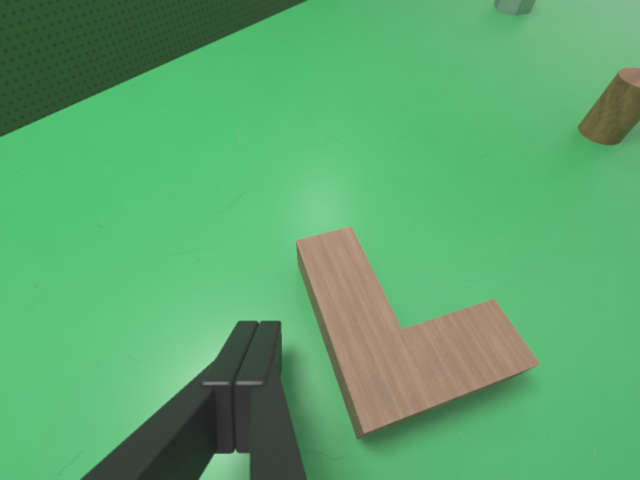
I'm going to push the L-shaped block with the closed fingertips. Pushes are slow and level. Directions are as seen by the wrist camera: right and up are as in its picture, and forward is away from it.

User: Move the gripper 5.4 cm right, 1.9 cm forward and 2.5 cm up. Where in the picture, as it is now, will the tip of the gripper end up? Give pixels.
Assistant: (385, 278)

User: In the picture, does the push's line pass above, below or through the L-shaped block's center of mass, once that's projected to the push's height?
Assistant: Above it

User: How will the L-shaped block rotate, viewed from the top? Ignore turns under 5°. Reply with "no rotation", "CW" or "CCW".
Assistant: CW
